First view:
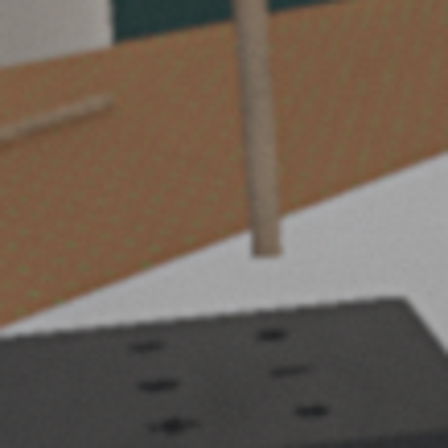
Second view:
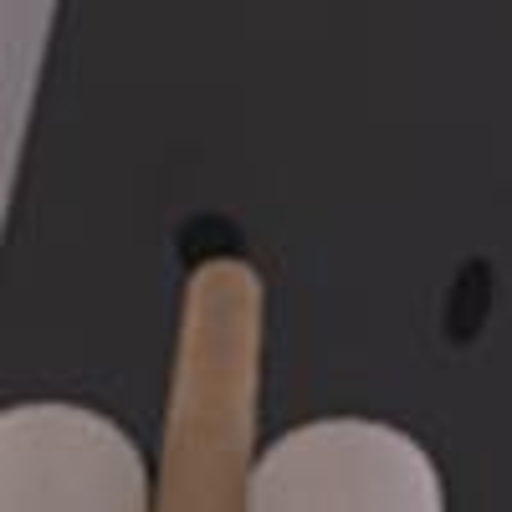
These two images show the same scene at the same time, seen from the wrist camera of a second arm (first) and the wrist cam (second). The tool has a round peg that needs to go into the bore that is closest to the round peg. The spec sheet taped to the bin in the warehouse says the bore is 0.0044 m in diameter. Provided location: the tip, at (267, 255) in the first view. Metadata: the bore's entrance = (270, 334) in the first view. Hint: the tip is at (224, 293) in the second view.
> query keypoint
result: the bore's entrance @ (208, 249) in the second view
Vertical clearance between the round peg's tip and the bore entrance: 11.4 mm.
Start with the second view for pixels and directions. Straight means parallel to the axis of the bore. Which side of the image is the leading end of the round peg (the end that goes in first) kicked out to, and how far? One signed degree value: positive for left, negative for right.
-2°
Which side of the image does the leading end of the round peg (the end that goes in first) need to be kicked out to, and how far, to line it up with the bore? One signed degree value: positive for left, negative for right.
2°
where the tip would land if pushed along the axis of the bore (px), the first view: (272, 336)
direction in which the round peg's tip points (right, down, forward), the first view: [0.08, 0.94, 0.33]
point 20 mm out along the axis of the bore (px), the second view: (210, 328)
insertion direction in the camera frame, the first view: [0.07, 0.93, 0.36]
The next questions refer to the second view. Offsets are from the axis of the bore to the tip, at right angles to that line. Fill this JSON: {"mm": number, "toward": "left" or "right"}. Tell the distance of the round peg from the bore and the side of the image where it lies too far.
{"mm": 1, "toward": "right"}
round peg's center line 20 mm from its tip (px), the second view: (215, 381)
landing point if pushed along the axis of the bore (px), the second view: (222, 250)
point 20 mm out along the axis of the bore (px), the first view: (261, 191)
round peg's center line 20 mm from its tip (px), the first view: (256, 108)
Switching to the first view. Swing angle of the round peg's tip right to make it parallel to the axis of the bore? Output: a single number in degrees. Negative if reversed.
0
